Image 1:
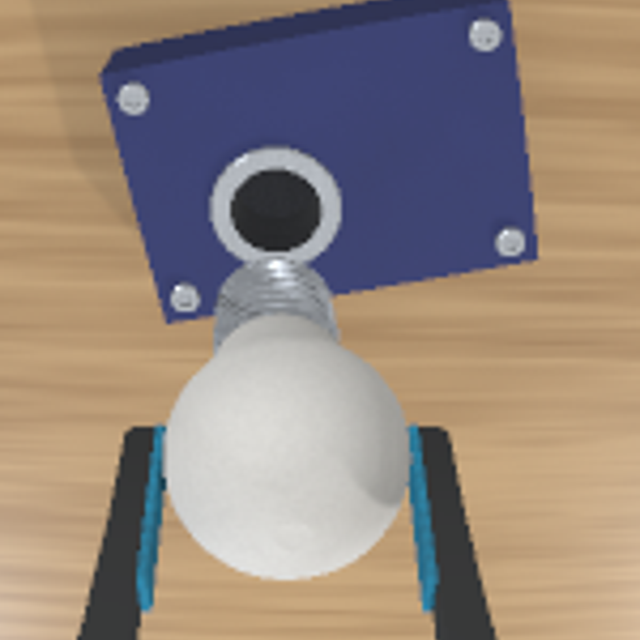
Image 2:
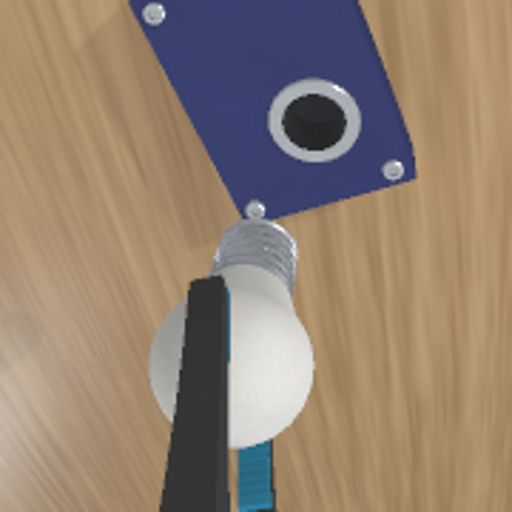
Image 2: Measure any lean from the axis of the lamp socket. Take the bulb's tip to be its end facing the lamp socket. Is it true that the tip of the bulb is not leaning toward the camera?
Yes
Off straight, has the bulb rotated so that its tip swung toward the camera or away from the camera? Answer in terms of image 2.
Away from the camera
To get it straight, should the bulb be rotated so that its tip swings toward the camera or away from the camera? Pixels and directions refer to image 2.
Toward the camera
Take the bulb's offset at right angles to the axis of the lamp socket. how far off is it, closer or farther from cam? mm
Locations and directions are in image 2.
farther, 2.7 mm
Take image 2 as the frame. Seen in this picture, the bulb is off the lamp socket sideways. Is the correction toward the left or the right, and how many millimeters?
Toward the right, 8.3 mm
